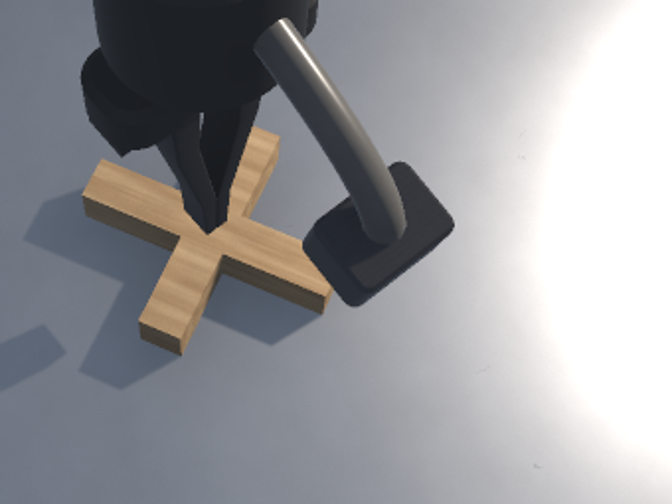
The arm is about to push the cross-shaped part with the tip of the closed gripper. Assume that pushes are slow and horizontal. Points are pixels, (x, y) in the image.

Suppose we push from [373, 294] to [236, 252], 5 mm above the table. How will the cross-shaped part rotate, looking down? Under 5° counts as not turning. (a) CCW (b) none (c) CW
b
